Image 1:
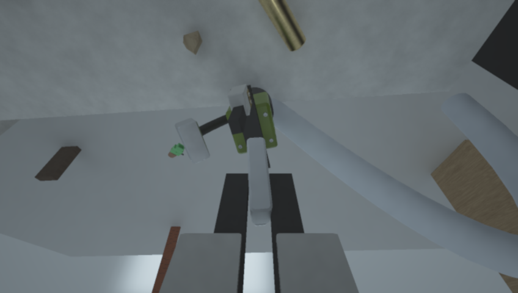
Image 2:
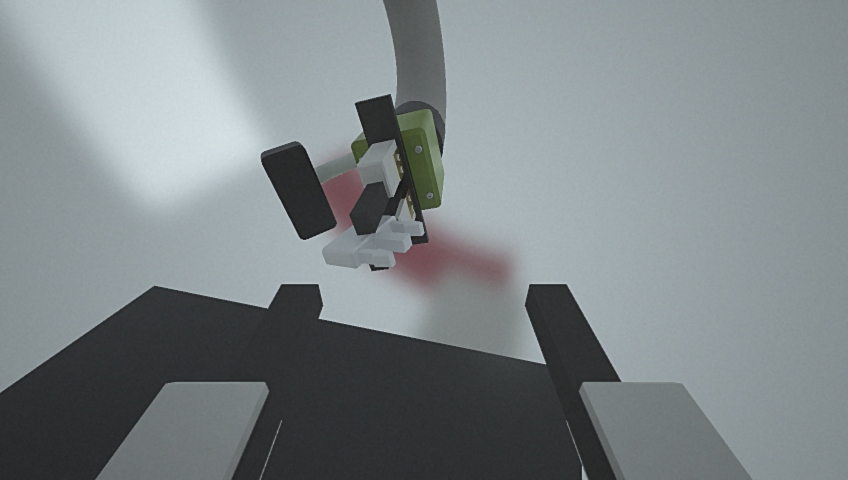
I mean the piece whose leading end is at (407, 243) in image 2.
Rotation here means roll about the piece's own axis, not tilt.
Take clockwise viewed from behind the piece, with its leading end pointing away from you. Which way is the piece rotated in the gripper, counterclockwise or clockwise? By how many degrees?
counterclockwise, 4°

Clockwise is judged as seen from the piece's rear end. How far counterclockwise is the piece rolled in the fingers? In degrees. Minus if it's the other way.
4

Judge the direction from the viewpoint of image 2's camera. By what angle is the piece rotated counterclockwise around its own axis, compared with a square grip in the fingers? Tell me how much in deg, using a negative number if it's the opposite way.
-4

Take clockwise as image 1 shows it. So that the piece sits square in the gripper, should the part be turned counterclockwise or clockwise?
clockwise
